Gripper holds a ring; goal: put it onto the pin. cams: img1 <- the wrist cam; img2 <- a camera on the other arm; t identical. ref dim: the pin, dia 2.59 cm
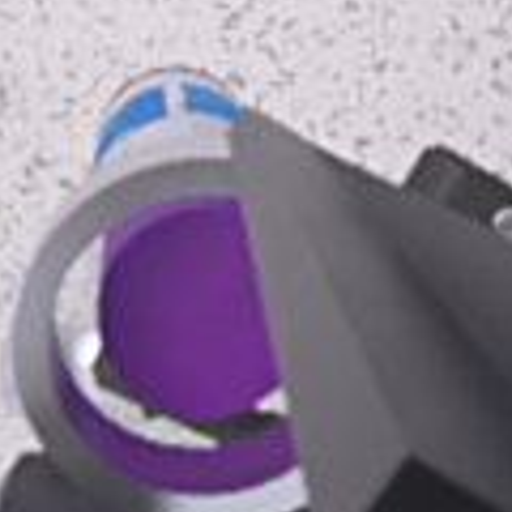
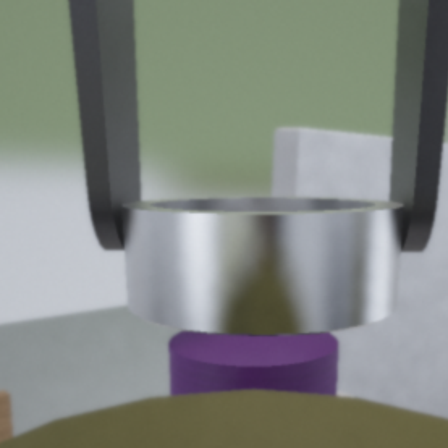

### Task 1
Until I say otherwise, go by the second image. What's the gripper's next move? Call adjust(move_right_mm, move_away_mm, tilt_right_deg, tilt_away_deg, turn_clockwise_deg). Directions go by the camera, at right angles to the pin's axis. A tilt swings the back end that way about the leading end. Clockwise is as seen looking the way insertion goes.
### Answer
adjust(-1.3, -1.8, 0, 0, 0)
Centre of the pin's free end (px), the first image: (205, 315)
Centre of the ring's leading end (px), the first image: (199, 311)
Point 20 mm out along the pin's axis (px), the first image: (214, 368)
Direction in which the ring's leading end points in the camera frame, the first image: [0.00, -0.27, 0.96]
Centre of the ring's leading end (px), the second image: (262, 301)
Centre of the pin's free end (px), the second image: (253, 340)
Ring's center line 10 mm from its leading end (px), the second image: (262, 236)
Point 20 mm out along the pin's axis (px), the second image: (253, 206)
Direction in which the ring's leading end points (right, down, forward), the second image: [0.00, 0.96, 0.28]
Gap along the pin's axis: 5.6 mm
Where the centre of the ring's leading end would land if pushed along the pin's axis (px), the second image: (262, 337)
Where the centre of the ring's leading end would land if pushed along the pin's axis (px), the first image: (197, 298)
